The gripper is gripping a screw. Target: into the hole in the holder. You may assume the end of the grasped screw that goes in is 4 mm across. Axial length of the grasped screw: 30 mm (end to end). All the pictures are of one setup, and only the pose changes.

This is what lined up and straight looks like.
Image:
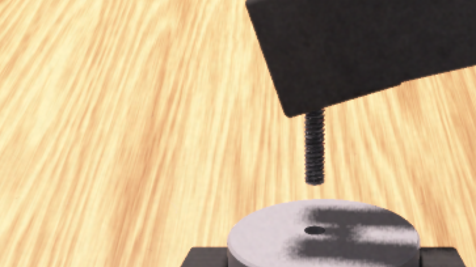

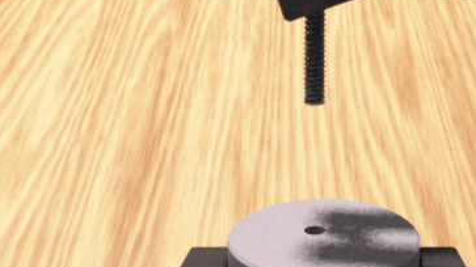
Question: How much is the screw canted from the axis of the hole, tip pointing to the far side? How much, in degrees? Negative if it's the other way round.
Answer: +2
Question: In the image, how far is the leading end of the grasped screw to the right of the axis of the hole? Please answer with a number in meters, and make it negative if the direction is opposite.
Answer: 0.0000
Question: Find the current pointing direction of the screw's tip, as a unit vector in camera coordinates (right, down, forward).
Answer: [-0.02, 0.92, 0.38]

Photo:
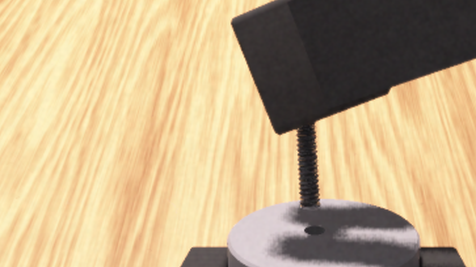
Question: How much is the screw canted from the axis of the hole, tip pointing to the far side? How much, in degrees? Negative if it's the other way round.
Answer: -8
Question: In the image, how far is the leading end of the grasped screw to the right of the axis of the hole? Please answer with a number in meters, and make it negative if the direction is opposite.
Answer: -0.0008
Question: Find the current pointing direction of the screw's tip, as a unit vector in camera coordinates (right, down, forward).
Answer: [0.05, 0.98, 0.22]

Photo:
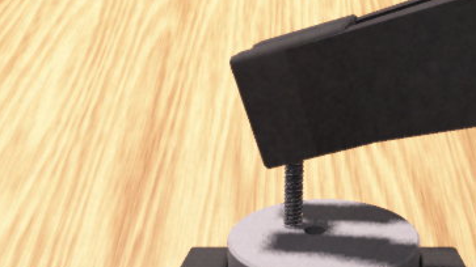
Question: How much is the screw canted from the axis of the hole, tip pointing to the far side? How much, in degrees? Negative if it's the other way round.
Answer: 0
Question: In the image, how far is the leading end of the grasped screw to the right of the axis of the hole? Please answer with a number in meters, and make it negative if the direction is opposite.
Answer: -0.0043
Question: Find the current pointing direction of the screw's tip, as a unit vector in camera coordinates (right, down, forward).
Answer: [-0.04, 0.94, 0.35]

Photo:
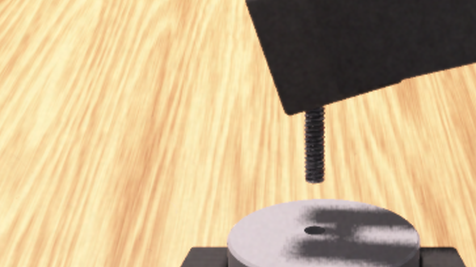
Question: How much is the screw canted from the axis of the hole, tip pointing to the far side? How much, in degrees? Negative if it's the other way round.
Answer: 0
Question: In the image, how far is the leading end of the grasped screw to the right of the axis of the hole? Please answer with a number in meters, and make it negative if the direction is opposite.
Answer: 0.0000
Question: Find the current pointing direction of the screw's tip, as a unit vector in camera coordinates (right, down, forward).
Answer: [-0.01, 0.94, 0.35]

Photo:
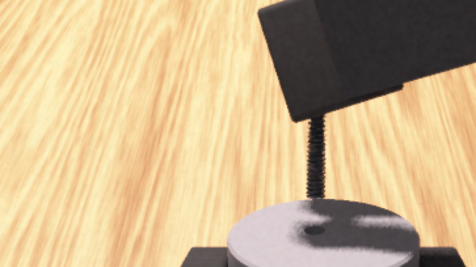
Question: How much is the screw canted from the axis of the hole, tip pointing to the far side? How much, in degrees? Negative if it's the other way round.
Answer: -10
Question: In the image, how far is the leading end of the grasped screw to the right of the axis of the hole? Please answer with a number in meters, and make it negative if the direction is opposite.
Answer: +0.0002
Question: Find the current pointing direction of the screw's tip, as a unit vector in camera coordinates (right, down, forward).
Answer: [-0.02, 0.99, 0.17]

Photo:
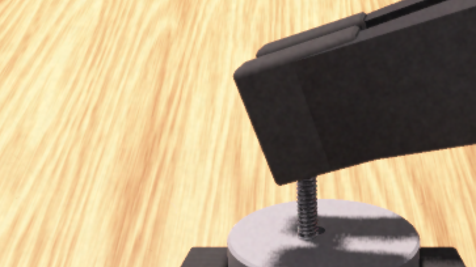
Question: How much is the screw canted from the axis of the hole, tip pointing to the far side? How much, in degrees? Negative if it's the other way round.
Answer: +4
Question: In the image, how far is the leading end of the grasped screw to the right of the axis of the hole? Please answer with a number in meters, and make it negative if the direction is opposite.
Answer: -0.0013
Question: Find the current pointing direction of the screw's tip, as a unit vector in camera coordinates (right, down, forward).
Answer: [0.00, 0.91, 0.41]

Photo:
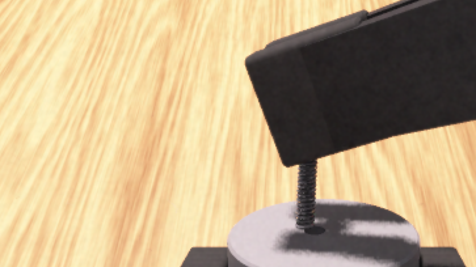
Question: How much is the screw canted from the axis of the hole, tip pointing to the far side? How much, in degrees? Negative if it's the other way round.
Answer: -1
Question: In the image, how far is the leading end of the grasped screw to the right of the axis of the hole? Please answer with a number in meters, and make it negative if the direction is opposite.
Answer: -0.0020
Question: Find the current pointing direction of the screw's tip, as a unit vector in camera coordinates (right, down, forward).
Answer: [-0.06, 0.94, 0.32]
